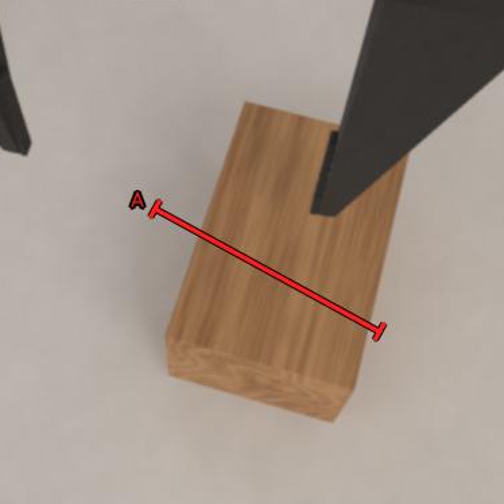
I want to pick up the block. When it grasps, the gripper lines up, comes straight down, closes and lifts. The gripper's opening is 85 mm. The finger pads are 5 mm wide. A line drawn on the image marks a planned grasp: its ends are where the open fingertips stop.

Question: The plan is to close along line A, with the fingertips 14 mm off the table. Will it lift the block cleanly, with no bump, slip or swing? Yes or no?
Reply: Yes
